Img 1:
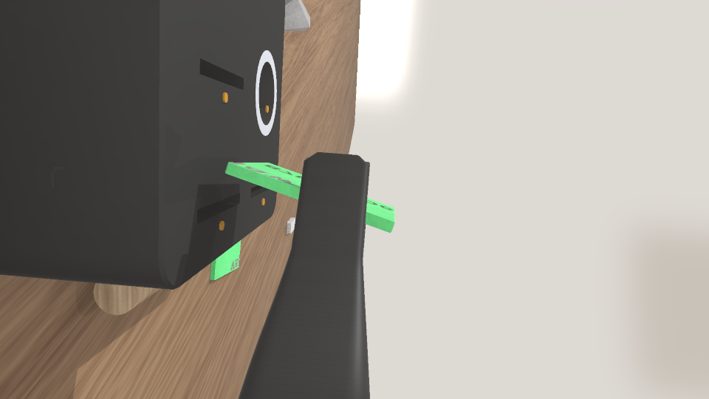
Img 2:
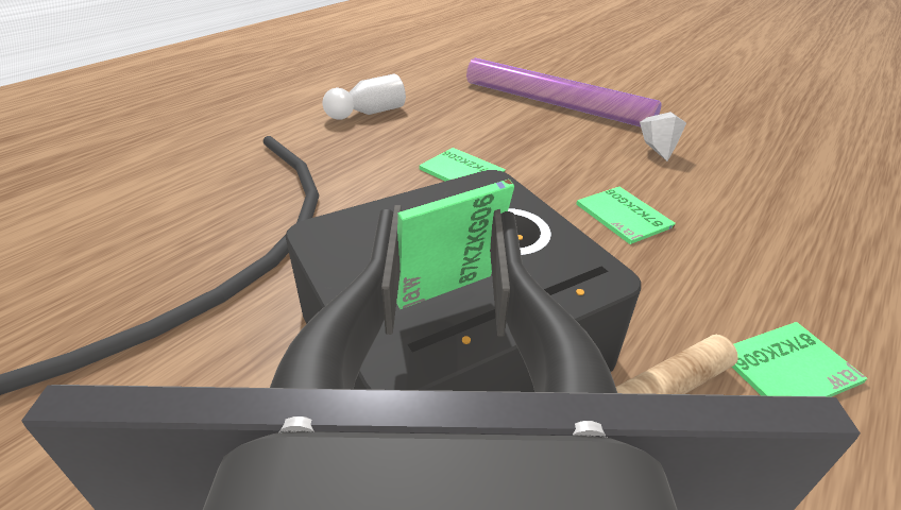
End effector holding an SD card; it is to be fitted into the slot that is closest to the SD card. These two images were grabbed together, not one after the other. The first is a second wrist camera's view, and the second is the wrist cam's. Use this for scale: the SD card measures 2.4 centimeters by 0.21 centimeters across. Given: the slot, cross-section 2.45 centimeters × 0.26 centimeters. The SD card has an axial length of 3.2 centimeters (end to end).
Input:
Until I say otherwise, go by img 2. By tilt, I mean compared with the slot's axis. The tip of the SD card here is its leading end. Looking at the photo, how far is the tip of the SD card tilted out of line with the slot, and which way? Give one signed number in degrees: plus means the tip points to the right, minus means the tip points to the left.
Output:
-4.4°

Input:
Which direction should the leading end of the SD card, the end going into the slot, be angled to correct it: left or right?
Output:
right

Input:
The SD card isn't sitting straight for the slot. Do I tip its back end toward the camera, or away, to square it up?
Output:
Away

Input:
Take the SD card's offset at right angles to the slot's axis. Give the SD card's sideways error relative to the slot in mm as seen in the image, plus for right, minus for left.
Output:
-3.2 mm

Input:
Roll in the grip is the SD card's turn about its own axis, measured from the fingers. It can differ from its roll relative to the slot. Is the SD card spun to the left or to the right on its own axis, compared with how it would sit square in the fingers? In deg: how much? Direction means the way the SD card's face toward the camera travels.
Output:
Right, 26.9 deg

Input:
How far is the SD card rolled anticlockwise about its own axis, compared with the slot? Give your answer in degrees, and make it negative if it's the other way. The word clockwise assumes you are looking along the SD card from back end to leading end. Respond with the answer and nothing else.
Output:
-2.6

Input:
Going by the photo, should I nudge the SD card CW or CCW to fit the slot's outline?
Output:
Nudge it 2.6° CCW.

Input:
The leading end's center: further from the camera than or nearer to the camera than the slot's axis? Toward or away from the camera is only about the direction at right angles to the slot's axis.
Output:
Further

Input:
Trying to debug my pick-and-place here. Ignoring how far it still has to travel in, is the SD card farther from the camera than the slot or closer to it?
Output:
Farther
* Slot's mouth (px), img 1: (221, 206)
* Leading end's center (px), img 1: (248, 166)
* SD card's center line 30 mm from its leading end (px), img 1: (384, 215)
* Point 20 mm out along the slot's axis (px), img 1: (316, 213)
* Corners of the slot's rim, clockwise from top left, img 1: (197, 209), (240, 192), (239, 203), (197, 224)
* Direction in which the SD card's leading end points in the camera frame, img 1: [-0.94, -0.34, 0.06]
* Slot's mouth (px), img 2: (457, 329)
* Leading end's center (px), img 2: (444, 289)
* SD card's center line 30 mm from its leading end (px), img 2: (457, 205)
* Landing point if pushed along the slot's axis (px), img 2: (444, 304)
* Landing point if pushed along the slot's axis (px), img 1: (224, 165)

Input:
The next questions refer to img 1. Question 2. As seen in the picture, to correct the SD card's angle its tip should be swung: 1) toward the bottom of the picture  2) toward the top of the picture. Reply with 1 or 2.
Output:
1
